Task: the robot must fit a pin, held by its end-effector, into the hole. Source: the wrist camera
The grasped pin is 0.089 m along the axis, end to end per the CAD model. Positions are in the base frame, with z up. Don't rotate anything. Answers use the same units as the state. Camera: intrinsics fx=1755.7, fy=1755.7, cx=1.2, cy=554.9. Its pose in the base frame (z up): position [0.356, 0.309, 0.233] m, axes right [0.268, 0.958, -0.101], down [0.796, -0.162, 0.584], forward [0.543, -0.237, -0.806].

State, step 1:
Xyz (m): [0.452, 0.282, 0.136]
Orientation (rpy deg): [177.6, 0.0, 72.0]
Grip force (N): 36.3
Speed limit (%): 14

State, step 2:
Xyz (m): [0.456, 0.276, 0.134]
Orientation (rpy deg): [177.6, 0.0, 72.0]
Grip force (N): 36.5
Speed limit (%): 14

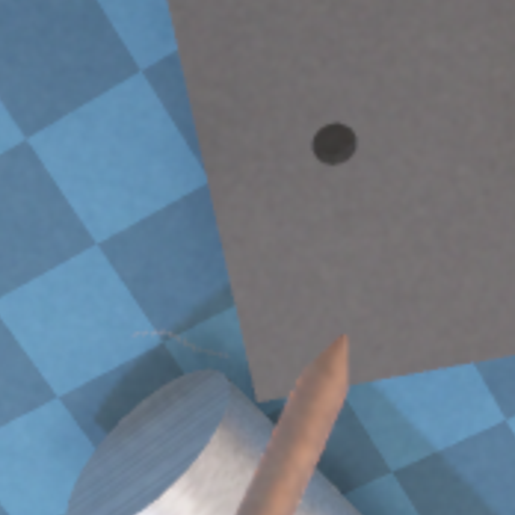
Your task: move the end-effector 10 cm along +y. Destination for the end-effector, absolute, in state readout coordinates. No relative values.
[0.456, 0.376, 0.134]
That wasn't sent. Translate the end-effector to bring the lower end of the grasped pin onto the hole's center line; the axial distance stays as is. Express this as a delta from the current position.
[-0.004, 0.002, 0.000]
